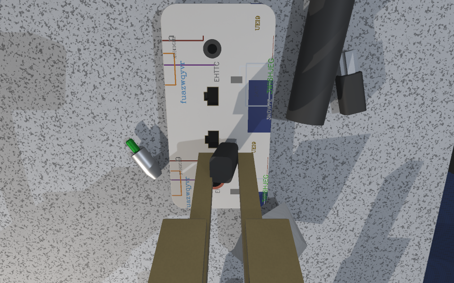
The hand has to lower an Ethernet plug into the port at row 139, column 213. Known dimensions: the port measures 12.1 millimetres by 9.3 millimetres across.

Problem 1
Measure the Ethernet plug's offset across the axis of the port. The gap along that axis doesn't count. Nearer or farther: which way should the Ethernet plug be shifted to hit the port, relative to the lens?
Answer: Nearer
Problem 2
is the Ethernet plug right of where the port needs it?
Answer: yes
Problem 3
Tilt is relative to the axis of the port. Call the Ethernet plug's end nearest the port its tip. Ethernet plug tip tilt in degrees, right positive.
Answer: 10
